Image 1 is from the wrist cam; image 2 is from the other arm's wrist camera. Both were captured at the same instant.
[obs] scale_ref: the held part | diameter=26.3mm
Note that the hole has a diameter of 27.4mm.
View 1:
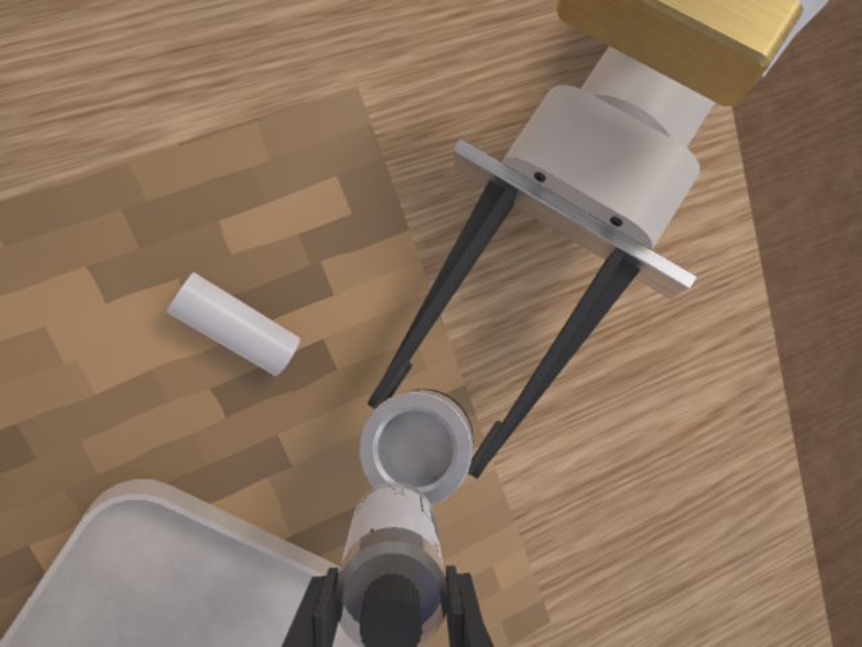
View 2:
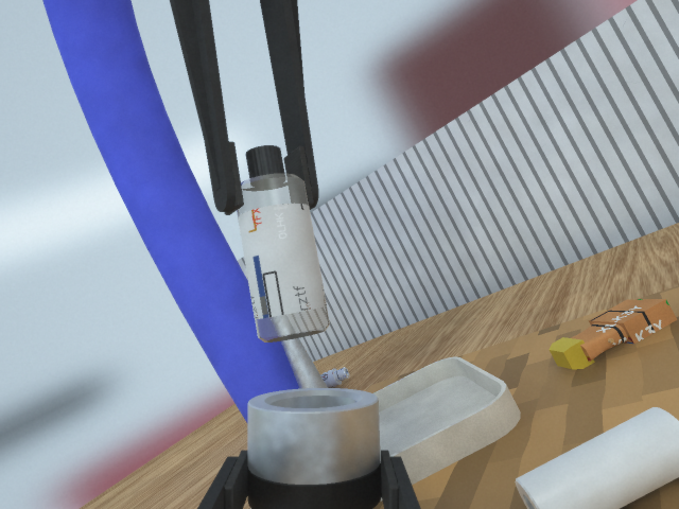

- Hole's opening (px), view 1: [414, 449]
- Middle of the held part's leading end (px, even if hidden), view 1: [393, 520]
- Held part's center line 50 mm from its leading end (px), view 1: [392, 588]
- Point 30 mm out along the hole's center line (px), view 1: [402, 464]
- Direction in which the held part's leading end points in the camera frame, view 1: [-0.04, 0.01, 1.00]
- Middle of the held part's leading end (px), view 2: [295, 336]
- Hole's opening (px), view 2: [313, 398]
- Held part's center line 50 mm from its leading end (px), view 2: [271, 201]
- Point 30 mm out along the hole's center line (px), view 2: [311, 302]
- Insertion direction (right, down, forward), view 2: [0.02, 0.99, -0.12]
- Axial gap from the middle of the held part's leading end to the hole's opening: 18.5 mm
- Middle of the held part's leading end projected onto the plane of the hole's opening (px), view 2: [295, 388]
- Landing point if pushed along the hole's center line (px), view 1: [402, 506]
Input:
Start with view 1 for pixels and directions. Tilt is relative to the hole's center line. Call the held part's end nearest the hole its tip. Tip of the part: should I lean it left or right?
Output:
Right.
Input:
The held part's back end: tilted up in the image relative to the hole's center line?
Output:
No
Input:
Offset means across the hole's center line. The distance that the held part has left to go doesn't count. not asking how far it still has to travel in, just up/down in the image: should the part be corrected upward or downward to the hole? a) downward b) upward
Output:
b
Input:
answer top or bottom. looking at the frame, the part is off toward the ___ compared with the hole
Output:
bottom
